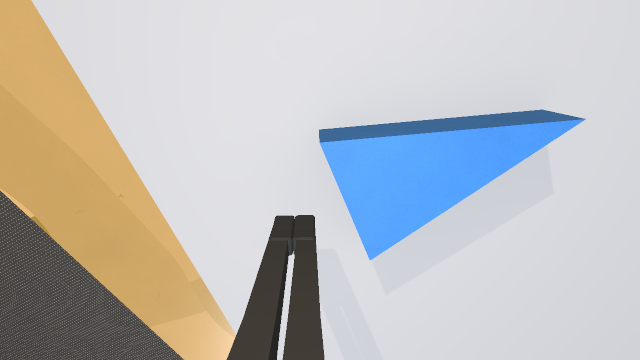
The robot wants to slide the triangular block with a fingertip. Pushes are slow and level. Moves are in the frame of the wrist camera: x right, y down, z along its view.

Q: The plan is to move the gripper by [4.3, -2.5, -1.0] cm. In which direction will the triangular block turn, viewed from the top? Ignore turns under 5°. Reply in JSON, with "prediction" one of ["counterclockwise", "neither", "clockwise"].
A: {"prediction": "clockwise"}

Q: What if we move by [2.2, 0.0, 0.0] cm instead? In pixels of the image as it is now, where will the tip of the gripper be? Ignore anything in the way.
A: [347, 223]
